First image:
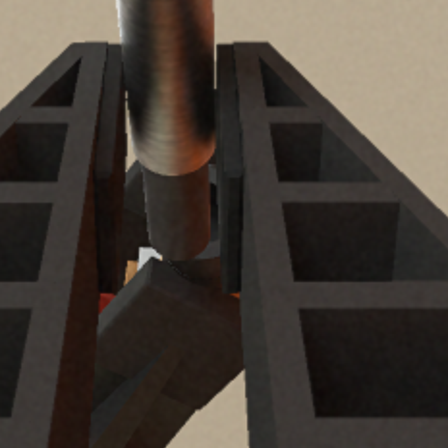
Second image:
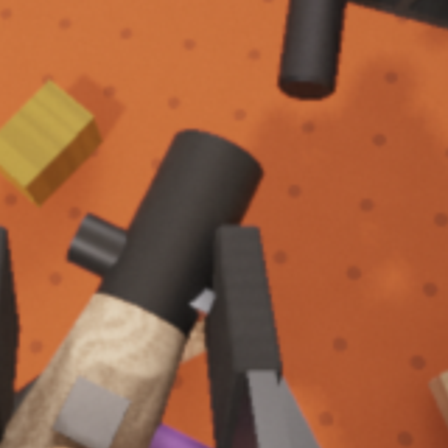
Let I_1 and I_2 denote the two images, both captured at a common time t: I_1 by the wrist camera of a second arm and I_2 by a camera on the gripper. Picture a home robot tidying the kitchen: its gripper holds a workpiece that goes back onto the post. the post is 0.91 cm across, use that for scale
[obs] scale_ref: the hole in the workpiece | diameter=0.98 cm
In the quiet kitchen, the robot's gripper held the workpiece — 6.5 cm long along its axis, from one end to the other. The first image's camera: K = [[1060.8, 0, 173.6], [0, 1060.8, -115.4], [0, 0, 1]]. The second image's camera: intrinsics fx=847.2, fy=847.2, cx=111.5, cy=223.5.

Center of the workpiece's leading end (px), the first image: [204, 212]
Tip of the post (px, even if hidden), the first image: [179, 234]
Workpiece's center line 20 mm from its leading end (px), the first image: [204, 245]
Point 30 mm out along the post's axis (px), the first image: [186, 335]
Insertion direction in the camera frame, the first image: [-0.04, -0.76, -0.64]
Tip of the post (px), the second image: [305, 91]
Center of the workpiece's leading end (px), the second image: [219, 154]
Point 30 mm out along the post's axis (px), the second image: [280, 281]
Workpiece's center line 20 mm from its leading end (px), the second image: [164, 268]
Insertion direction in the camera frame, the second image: [0.17, -0.96, 0.21]
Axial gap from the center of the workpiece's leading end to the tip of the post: 11.6 mm
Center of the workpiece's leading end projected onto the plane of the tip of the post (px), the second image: [229, 85]
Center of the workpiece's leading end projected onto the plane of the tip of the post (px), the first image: [202, 169]
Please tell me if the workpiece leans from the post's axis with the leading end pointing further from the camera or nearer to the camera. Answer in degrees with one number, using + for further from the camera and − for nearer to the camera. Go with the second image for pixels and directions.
4.4
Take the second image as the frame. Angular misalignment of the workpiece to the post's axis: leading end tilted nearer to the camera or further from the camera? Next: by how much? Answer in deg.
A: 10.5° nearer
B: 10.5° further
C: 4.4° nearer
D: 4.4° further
D
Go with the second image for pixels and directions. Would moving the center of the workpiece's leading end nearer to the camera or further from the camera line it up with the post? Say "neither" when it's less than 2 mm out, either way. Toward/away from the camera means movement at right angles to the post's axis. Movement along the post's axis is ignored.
neither
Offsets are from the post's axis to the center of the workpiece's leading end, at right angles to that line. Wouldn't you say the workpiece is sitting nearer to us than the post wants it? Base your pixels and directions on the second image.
No
